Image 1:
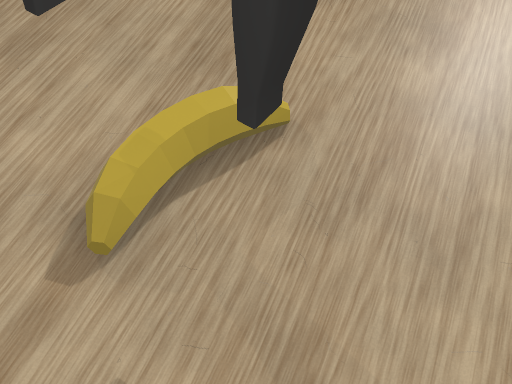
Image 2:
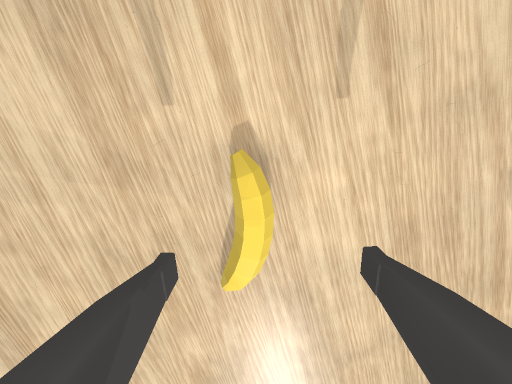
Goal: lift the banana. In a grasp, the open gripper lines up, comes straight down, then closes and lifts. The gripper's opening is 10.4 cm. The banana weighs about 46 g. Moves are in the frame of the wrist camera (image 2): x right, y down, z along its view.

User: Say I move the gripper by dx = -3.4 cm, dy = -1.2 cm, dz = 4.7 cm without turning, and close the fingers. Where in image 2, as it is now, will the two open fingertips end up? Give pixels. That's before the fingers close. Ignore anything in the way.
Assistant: (154, 231) and (288, 226)

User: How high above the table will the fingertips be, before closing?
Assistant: 0.9 cm

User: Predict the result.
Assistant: It's held firmly, and lifts cleanly.
